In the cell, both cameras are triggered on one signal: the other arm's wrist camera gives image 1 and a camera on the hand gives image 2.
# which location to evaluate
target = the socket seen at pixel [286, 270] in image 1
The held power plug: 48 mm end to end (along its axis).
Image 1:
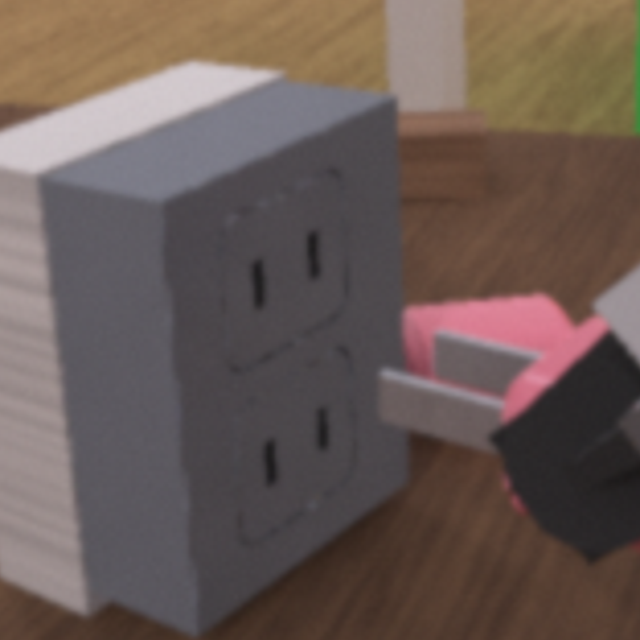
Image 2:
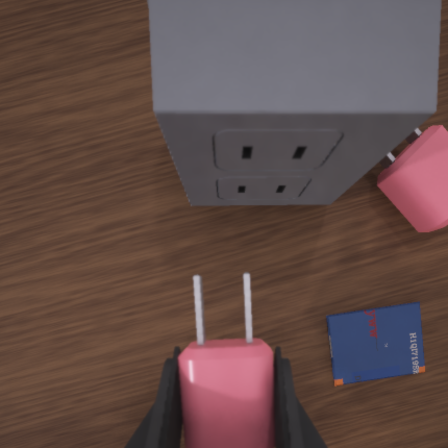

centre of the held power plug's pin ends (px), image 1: x=408, y=373
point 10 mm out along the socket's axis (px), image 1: x=345, y=283
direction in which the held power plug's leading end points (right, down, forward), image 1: [-0.74, -0.19, 0.65]
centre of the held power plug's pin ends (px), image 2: x=222, y=274
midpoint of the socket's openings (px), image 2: x=273, y=152
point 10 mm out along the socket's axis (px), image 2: x=273, y=195
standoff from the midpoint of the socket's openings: 28.5 mm
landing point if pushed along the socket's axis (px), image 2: x=219, y=159
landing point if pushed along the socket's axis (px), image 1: x=229, y=327

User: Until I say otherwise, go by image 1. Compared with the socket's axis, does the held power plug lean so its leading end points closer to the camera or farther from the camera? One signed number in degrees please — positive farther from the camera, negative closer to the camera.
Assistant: -2

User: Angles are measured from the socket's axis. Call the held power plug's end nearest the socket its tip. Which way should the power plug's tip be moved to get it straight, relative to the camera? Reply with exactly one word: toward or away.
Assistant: away

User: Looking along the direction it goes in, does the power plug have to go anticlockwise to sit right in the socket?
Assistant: No

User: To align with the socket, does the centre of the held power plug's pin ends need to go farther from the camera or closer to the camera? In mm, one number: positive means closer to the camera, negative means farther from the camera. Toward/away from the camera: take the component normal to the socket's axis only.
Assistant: -9.9

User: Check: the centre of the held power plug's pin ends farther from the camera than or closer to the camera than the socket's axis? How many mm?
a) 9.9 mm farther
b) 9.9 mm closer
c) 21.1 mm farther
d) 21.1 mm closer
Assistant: b

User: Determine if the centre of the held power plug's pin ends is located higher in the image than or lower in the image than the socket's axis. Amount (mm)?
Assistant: 9.4 mm lower

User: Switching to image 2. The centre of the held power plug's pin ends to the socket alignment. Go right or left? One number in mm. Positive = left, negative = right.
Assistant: -13.4
